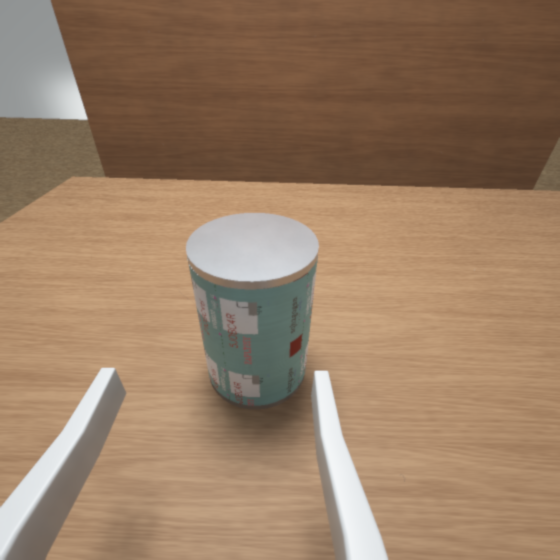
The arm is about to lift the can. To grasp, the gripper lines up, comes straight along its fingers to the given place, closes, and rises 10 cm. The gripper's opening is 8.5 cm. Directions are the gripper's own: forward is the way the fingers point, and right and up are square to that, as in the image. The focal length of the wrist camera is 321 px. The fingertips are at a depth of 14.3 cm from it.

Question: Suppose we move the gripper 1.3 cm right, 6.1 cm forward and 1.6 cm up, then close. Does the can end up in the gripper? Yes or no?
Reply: Yes

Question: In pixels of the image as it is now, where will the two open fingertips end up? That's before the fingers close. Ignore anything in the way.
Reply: (179, 271) and (330, 274)

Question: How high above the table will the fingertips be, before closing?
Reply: 9.5 cm

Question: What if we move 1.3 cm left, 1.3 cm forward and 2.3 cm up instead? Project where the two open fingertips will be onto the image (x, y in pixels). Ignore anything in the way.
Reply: (87, 322) and (284, 325)

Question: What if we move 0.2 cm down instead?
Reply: (122, 384) and (312, 387)
